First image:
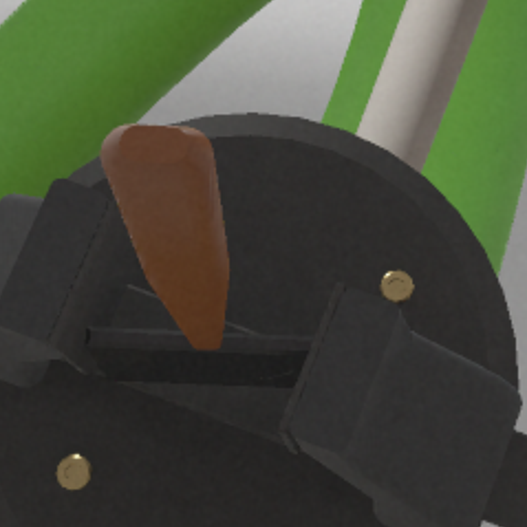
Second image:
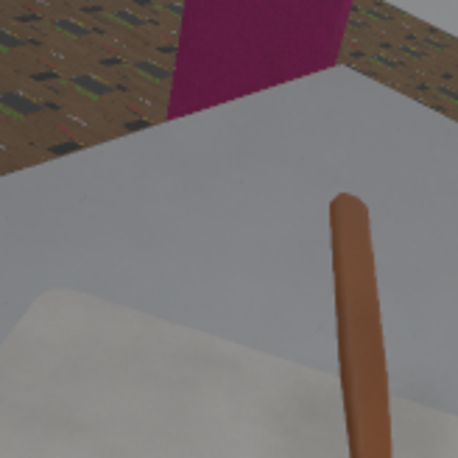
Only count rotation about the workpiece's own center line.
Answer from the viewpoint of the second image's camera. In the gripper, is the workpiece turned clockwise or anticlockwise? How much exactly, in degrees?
Clockwise, 18.5°
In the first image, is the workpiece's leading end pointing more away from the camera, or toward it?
Toward
